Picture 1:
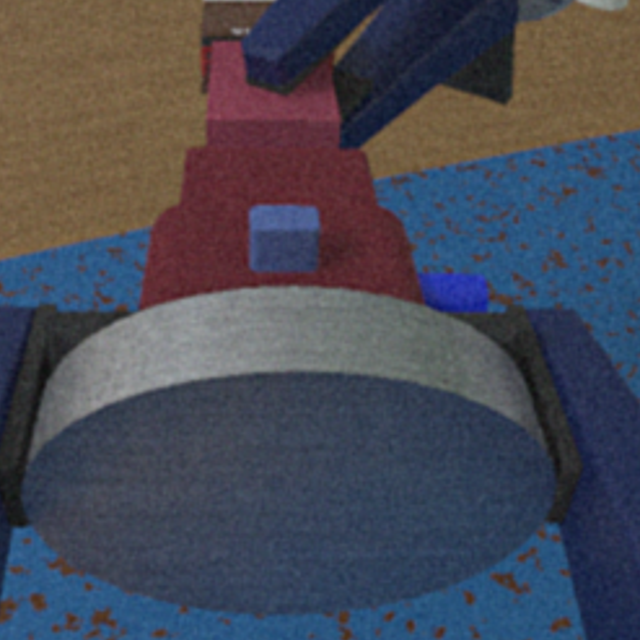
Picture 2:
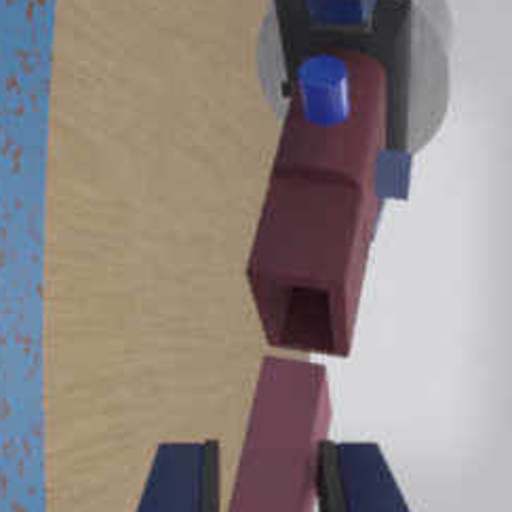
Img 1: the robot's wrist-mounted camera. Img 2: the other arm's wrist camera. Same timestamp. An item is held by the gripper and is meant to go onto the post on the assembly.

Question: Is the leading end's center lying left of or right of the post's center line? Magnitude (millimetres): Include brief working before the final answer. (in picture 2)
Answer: Leading end at [301, 318], post at [301, 386]
Gap along the axis ≈ 12.0 mm
Pushed straight on, it lands at [287, 384]
Its miss has a component of 13.4 px left
Scale that way ≈ 6.12 px/mm
Offset = 13.4 / 6.12 = 2.2 mm
Answer: left, 2.2 mm
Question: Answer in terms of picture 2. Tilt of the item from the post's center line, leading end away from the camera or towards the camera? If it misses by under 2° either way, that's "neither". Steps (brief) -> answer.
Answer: Leading end at [301, 318]
50 mm back along its center line: [349, 100]
If it were straight, that would be at [347, 99]
The difference has a component of 0.2 px away from the camera
At about 3.22 px/mm, that's 0.2 / 3.22 = 0.1 mm
Its rear end leans asin(0.1 / 50) = 0° that way
Answer: neither
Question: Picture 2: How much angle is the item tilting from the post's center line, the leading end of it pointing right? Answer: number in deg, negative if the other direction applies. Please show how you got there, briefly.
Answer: Leading end at [301, 318]
50 mm back along its center line: [349, 100]
If it were straight, that would be at [347, 99]
The difference has a component of 1.8 px right
At about 5.02 px/mm, that's 1.8 / 5.02 = 0.4 mm
Its rear end leans asin(0.4 / 50) = 0° that way
Answer: 0
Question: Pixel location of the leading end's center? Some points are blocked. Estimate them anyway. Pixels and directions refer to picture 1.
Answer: [275, 189]
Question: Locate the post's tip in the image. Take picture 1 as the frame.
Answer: [272, 144]
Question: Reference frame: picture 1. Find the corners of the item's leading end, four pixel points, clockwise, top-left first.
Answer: [185, 146], [367, 148], [360, 231], [187, 229]
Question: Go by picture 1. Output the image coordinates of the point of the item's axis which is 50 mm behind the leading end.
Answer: [286, 397]
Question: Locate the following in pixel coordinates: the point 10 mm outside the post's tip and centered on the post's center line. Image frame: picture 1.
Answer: [274, 172]
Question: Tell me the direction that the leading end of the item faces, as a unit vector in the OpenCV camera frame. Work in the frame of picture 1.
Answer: [-0.02, -0.59, 0.81]
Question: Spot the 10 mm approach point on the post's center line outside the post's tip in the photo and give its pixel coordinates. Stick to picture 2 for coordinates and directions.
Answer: [312, 331]
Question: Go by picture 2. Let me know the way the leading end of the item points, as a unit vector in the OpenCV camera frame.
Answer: [-0.22, 0.94, -0.26]
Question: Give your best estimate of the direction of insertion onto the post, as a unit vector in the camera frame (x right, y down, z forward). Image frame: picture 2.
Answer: [-0.22, 0.94, -0.26]
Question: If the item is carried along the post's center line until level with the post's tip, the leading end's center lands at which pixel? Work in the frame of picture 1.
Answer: [273, 155]
